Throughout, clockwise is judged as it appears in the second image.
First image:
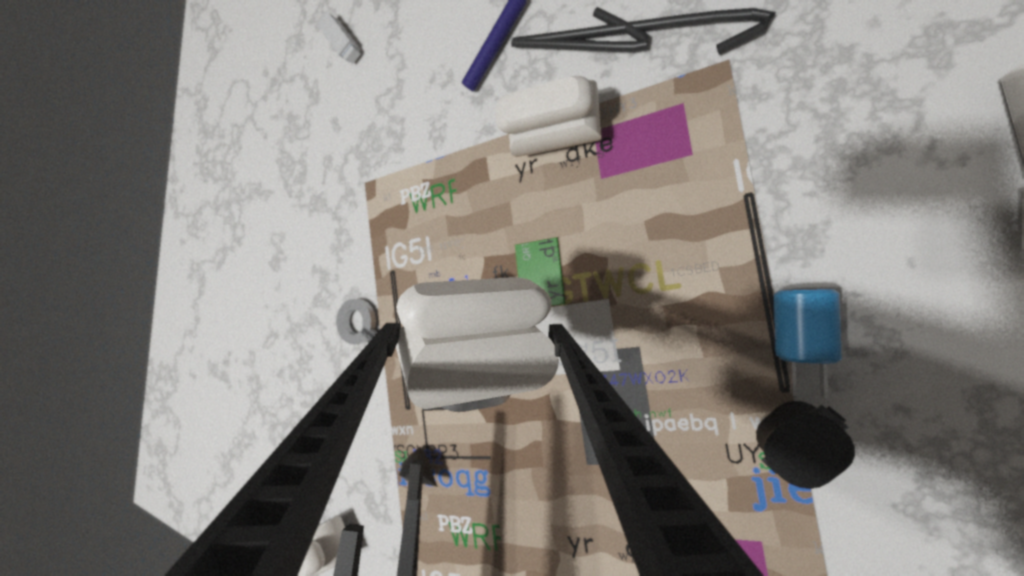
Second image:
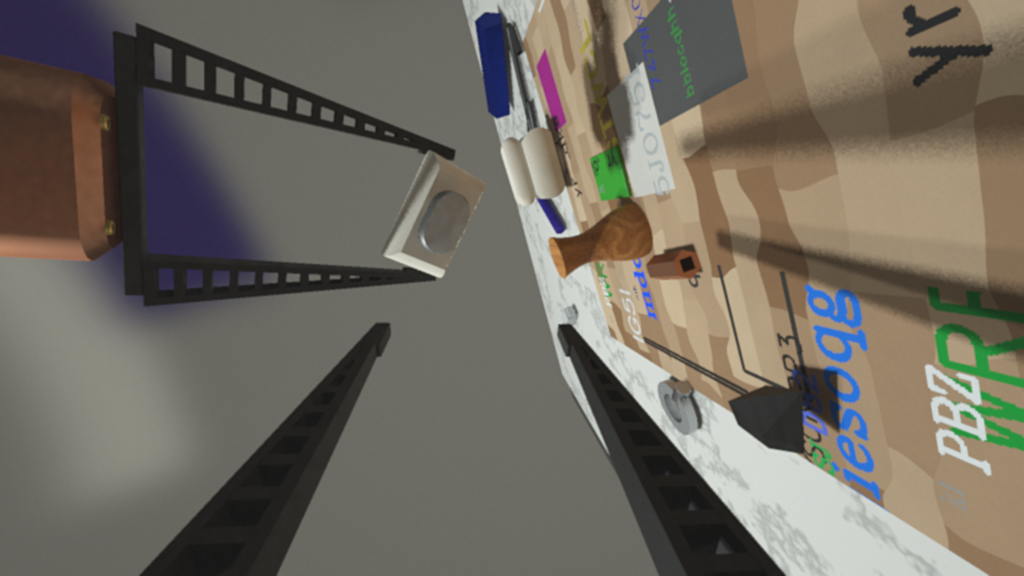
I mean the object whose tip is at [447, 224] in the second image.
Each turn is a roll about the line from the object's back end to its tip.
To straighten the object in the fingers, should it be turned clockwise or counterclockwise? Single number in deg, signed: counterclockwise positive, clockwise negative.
17
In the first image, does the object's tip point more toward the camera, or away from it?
Away
